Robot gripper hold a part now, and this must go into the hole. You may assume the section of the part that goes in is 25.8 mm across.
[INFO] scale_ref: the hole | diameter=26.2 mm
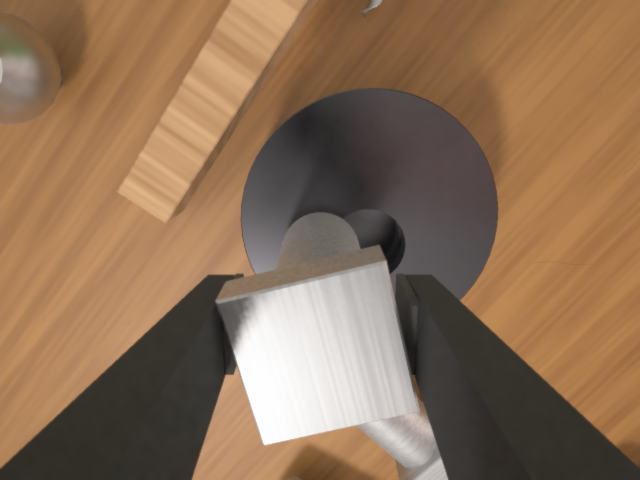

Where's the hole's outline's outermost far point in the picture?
[373, 281]

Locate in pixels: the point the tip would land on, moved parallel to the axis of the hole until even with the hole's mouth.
[320, 245]

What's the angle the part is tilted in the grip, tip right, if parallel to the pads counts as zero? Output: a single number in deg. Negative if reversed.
0

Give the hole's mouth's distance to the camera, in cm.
16.8 cm

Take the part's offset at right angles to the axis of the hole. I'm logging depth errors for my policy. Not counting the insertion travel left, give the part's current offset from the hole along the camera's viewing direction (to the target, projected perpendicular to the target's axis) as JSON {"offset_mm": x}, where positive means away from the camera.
{"offset_mm": -3}

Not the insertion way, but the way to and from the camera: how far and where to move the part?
3 mm farther from the camera

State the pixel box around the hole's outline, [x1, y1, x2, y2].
[330, 209, 405, 281]

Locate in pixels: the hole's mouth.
[367, 246]

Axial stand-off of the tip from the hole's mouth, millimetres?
3 mm

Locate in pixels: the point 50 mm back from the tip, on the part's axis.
[320, 305]

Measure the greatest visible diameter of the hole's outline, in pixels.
76 px

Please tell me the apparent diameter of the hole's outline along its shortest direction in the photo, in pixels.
72 px

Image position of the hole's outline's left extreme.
[330, 252]

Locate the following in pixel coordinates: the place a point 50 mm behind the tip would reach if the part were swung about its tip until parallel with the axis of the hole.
[320, 305]

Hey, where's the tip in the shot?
[320, 248]

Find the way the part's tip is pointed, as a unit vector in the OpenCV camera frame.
[0.00, -0.26, 0.97]
